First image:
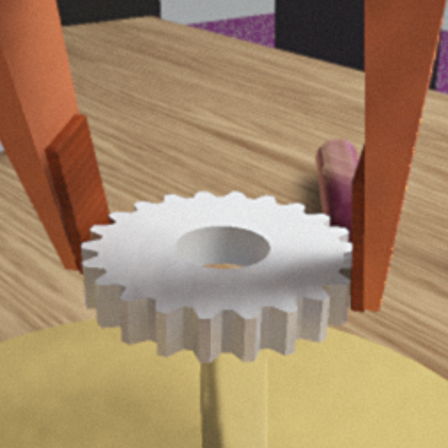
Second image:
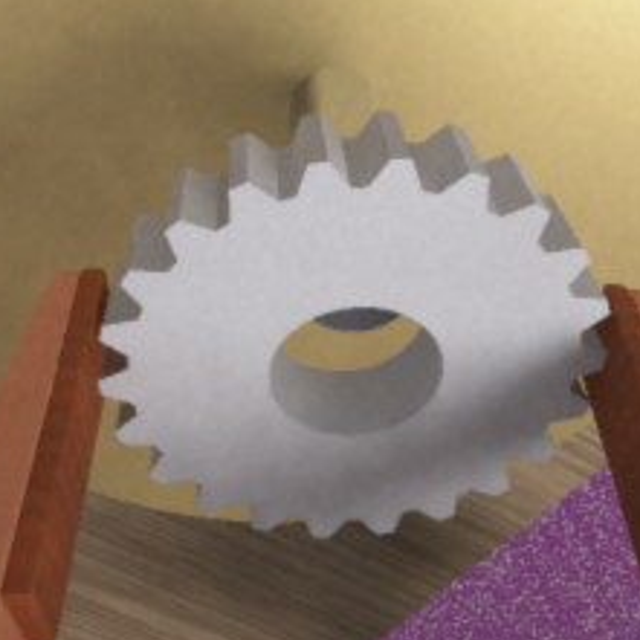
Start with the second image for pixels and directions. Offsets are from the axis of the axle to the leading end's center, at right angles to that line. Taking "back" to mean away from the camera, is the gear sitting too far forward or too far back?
too far back
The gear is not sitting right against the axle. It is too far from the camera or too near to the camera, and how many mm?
Too far from the camera, by 2.6 mm.
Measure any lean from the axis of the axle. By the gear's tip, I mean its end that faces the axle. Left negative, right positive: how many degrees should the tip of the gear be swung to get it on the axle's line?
3°
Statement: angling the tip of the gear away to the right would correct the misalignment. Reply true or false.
true
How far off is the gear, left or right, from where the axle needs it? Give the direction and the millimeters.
1.3 mm left
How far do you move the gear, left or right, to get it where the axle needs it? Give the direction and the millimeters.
1.3 mm right
